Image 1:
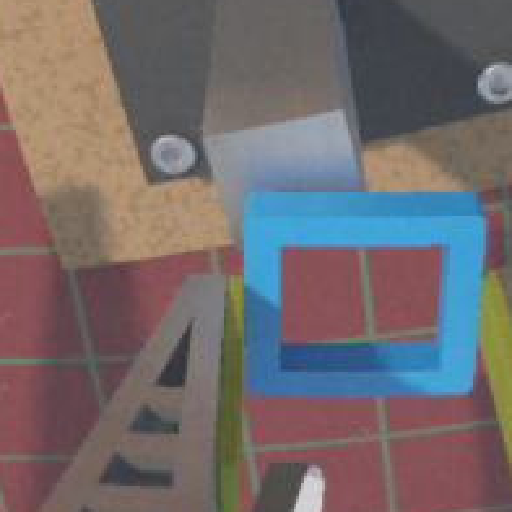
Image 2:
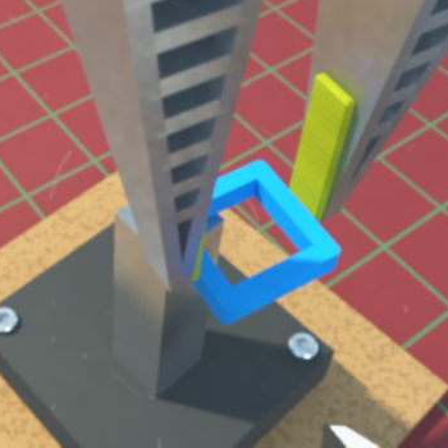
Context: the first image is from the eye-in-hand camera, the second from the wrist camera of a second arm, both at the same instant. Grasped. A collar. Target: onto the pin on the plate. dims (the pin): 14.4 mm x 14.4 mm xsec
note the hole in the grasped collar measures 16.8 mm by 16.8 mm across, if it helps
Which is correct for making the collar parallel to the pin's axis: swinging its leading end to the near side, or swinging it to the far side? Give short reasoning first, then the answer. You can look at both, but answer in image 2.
If it were straight, the collar would be seen about 37° from end-on
It's seen about 35° from end-on
Its back end leans 37 - 35 = 2° to the near side, so its leading end points to the far side
Answer: Near side
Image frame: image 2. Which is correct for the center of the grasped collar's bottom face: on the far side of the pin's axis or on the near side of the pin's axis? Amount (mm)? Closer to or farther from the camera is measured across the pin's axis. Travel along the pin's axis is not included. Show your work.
Image 2: leading end at [242, 246], pin at [169, 216]
Image 1: leading end at [361, 282], pin at [288, 183]
Let g be the gap along the axis, d the offset away from image 2's camera, and s the offset to the right in image 2
s ≈ 13.8 mm
In image 2 it looks -4.1 mm out along the axis: 0.62 g + 0.79 d - 0.06 s = -4.1
In image 1 it looks 11.3 mm out along the axis: 0.5 g - 0.65 d + 0.57 s = 11.3
Solving: g = 0.7 mm, d = -4.7 mm
Answer: Near side, 4.7 mm
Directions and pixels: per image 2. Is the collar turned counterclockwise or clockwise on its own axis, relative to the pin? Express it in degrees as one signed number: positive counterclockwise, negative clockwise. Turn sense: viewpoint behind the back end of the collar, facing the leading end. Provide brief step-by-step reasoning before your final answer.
Across its leading end, its midline runs from [185, 274] to [296, 220]
Matched to the pin, that would run from [195, 285] to [286, 210]
So it's rolled about 13° clockwise
Answer: -13
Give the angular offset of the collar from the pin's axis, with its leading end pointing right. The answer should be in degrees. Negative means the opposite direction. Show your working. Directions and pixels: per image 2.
Leading end at [242, 246]
10 mm back along its center line: [247, 213]
If it were straight, that would be at [249, 212]
The difference has a component of 1.5 px left
At about 5.96 px/mm, that's 1.5 / 5.96 = 0.3 mm
Its back end leans asin(0.3 / 10) = 2° that way, so its leading end points right
Answer: +2
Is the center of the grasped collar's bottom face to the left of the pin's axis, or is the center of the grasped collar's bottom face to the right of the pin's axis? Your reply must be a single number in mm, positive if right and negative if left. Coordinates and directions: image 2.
+13.8
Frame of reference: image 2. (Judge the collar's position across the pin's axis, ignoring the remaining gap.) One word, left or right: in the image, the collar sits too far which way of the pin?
right
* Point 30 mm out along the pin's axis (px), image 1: [293, 358]
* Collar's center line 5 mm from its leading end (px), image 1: [362, 309]
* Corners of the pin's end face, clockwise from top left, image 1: [201, 137], [342, 109], [372, 224], [236, 251]
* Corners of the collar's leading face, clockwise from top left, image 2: [151, 226], [258, 176], [337, 268], [223, 328]
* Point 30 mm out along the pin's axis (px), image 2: [180, 100]
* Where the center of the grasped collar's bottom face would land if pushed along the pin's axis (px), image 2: [241, 249]
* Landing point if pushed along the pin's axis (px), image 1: [360, 279]
